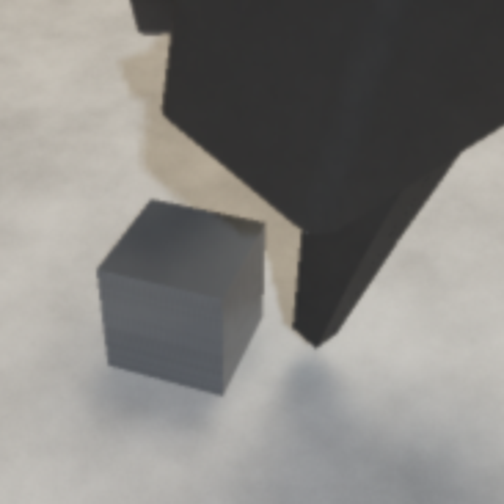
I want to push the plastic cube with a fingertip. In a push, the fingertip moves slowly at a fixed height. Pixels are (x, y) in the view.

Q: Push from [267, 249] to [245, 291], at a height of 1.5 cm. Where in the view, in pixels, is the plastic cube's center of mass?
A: [185, 294]

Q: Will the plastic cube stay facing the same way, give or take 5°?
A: No
